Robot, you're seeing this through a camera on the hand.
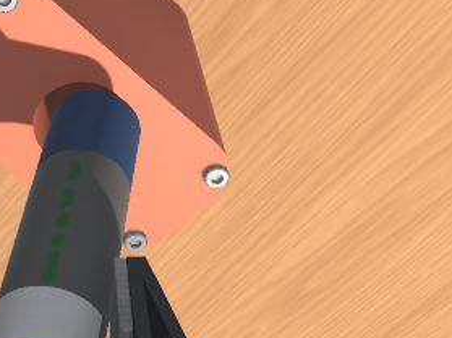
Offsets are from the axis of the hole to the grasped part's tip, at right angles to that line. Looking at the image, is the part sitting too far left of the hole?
No
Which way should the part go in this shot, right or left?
It should go left.
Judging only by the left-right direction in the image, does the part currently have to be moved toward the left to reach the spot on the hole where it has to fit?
Yes
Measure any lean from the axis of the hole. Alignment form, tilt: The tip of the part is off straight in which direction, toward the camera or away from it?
The tip is off straight by 3° toward the camera.
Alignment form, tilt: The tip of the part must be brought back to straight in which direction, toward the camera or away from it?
The tip must be brought back 3° away from the camera.
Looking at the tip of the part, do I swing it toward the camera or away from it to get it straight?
Away
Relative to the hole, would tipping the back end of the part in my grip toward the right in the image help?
Yes
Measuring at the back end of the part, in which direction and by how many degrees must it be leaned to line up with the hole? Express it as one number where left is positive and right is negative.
-10°
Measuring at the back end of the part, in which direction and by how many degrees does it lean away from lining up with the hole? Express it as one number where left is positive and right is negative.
+10°
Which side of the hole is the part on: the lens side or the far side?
the lens side
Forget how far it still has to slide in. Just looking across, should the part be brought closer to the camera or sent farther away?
farther away
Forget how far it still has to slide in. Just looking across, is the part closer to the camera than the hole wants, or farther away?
closer
